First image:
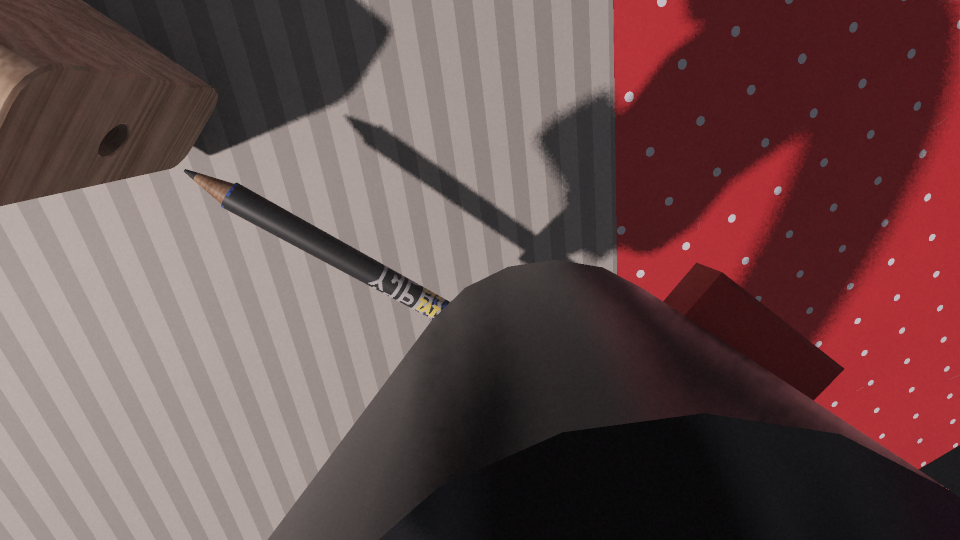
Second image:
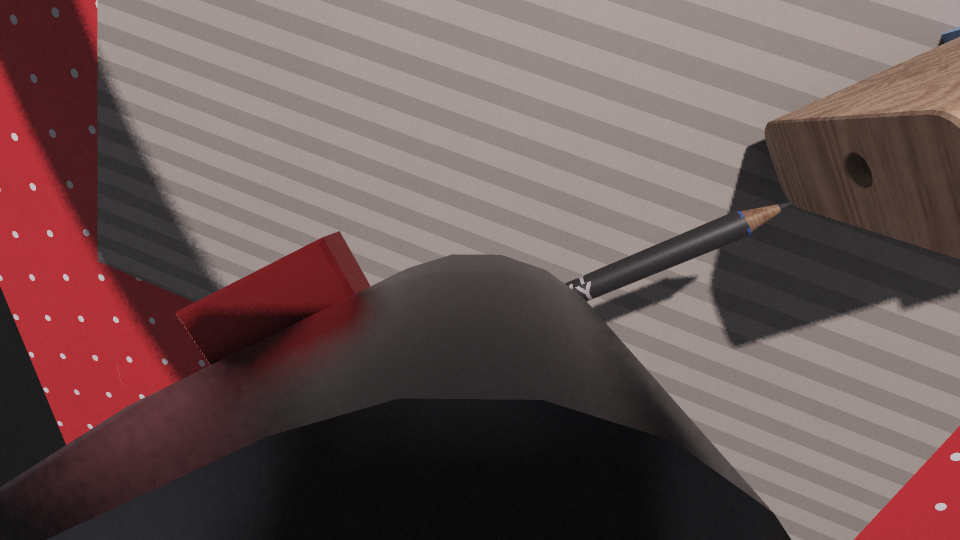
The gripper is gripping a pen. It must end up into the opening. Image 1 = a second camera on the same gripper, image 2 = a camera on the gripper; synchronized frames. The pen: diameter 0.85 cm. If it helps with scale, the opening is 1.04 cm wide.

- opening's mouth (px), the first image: (114, 141)
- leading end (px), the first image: (184, 170)
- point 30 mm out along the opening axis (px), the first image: (225, 205)
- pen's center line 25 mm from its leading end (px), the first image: (270, 217)
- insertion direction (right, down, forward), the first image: [-0.78, -0.52, -0.34]
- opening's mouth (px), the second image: (857, 171)
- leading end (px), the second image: (790, 203)
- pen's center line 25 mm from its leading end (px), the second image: (701, 240)
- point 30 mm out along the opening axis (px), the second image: (740, 216)
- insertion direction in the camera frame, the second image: [0.87, -0.38, -0.31]
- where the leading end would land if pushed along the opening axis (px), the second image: (856, 178)
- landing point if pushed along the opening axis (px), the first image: (122, 133)

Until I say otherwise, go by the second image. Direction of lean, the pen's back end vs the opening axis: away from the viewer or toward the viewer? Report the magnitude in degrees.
1° away

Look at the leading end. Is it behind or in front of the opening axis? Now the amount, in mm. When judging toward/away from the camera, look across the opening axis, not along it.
2 mm behind

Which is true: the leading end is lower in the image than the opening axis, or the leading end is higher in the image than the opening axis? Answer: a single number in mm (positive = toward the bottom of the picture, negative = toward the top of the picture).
2

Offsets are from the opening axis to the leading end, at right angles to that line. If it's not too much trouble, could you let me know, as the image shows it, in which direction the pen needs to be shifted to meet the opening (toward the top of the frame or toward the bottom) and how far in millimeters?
Toward the top of the frame, 2 mm

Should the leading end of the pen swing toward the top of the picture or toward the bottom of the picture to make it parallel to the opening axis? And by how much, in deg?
2° down

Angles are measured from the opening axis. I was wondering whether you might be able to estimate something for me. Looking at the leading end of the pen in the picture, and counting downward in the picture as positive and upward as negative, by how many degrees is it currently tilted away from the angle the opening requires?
-2°

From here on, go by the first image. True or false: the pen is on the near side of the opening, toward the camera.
False

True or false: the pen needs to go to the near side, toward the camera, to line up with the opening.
True
